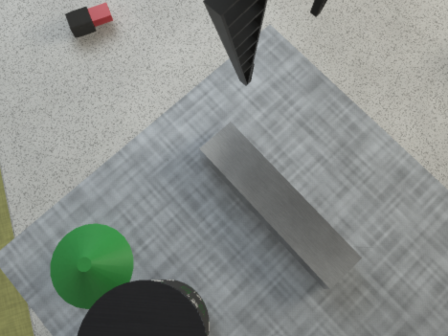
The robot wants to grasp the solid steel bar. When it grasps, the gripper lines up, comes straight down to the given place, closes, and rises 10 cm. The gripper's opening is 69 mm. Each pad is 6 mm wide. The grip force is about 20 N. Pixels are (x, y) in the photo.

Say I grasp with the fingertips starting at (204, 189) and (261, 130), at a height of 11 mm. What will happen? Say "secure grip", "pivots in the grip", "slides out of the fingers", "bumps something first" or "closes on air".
pivots in the grip
